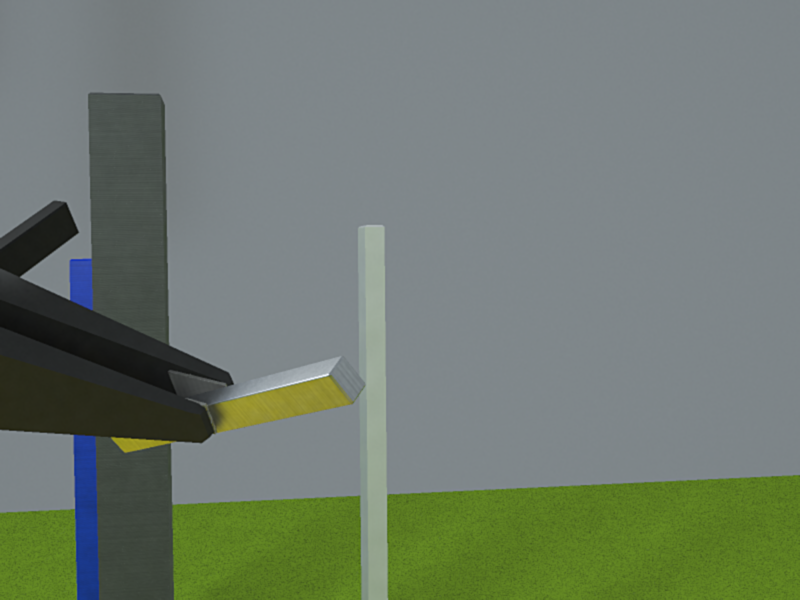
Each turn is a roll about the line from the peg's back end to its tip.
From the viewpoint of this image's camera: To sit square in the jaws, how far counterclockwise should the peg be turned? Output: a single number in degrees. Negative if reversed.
-4

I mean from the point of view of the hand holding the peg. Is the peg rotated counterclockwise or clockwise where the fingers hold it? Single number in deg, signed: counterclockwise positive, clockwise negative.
-4

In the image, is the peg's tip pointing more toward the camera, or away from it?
toward
